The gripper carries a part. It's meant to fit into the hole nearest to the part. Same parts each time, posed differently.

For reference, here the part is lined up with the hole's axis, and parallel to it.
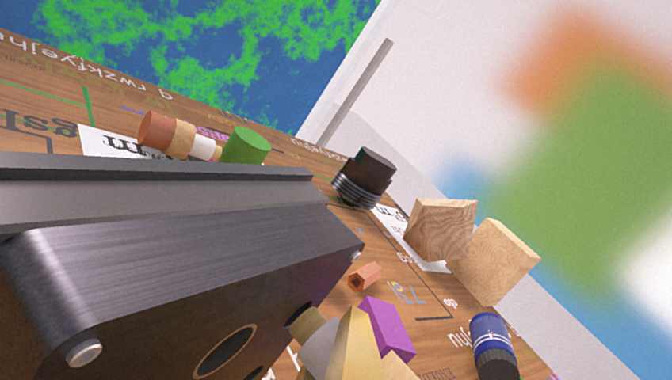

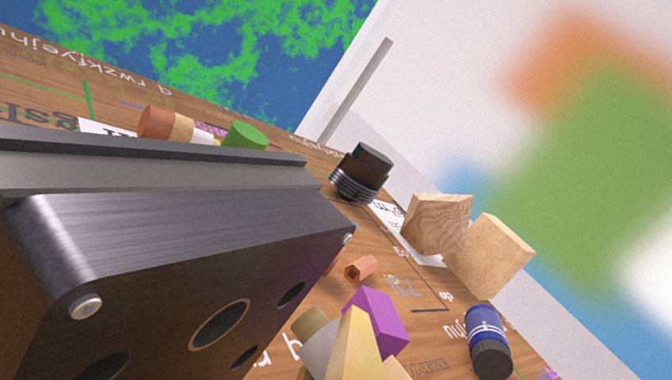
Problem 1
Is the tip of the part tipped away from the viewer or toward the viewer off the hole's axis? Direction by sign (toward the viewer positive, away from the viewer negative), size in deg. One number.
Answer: 3

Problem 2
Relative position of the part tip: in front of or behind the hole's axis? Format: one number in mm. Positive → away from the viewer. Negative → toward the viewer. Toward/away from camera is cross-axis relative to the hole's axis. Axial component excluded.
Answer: -2

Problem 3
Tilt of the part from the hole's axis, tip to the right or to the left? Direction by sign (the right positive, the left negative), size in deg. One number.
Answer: 4
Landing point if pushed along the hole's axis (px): (286, 296)

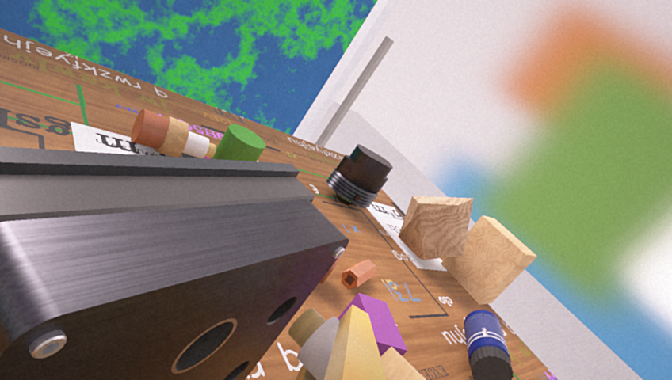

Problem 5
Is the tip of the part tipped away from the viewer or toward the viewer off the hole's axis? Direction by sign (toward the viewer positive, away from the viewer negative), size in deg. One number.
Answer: -1

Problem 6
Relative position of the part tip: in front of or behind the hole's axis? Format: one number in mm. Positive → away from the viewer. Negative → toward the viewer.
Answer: 1

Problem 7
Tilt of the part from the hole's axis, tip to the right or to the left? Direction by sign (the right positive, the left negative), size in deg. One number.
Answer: -3
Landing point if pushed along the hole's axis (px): (288, 306)

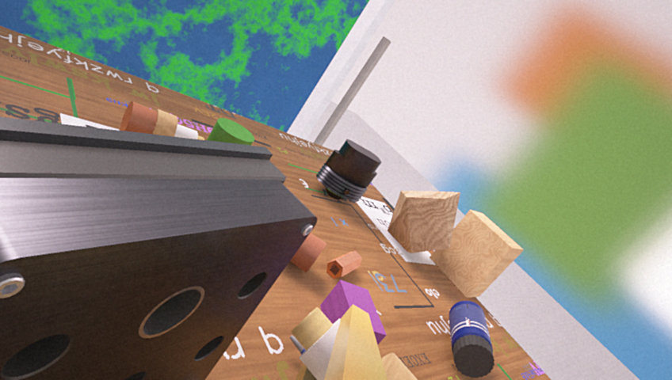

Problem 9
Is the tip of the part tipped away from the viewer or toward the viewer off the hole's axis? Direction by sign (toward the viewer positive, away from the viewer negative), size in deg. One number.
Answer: 11

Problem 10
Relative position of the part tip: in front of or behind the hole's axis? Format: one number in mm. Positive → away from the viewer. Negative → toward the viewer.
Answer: -3
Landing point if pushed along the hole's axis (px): (262, 272)

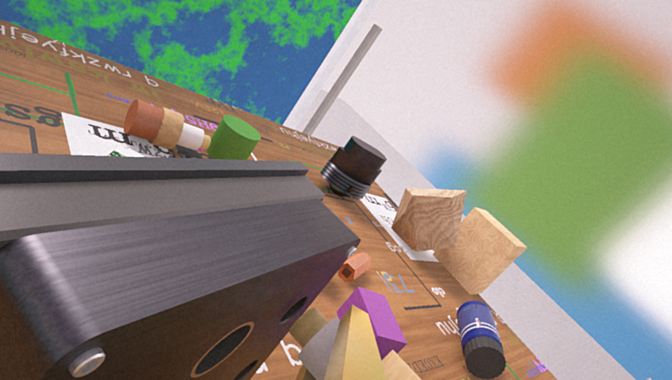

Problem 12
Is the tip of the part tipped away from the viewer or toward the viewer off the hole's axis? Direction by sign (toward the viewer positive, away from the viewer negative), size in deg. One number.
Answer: 0

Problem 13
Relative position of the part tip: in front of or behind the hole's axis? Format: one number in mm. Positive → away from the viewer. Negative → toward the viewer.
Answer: 0

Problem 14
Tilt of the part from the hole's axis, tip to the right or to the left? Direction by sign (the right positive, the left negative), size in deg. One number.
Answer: 0
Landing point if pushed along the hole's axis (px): (293, 310)

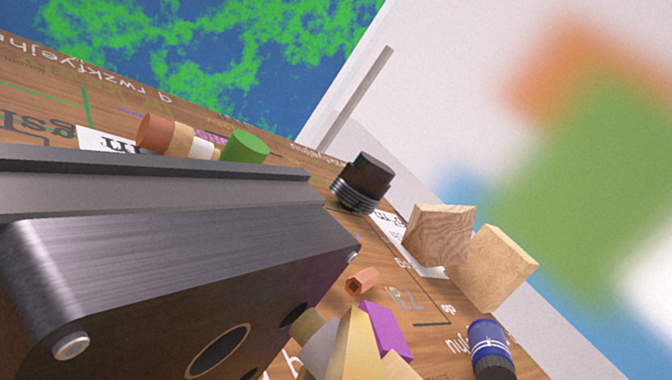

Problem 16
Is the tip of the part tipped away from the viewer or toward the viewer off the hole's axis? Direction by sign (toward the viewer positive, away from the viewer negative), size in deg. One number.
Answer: 1

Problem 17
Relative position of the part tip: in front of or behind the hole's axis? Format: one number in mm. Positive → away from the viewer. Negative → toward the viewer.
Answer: 1

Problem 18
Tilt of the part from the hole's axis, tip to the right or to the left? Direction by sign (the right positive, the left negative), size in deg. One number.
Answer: -2
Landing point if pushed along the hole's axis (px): (296, 314)

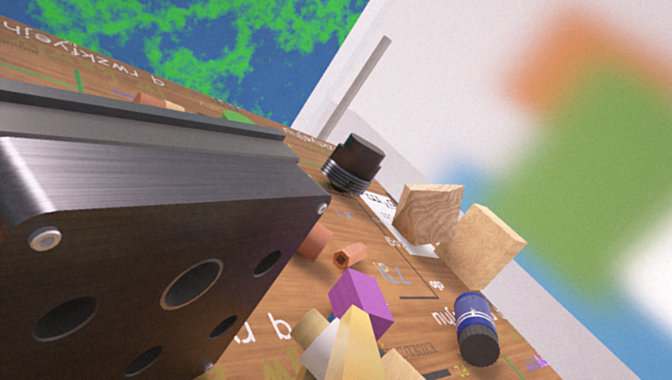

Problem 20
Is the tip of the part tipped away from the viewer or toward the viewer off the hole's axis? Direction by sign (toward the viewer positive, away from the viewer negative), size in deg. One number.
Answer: 6

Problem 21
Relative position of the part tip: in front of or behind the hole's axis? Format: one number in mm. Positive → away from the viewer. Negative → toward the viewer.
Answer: -1

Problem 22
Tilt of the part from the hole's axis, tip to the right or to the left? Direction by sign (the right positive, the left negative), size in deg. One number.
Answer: -3
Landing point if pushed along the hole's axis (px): (258, 271)

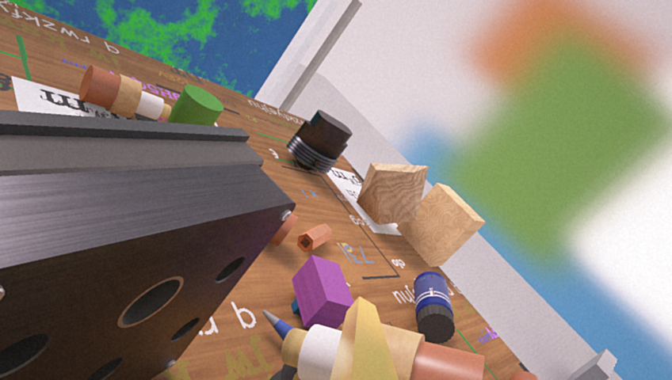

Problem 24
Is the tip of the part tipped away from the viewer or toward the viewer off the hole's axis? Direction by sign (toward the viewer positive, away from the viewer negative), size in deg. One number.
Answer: -21

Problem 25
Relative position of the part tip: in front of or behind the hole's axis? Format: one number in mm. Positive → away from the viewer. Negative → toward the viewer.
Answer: 2

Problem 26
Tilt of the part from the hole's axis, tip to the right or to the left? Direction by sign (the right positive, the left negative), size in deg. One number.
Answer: -28
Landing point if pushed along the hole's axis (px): (227, 274)
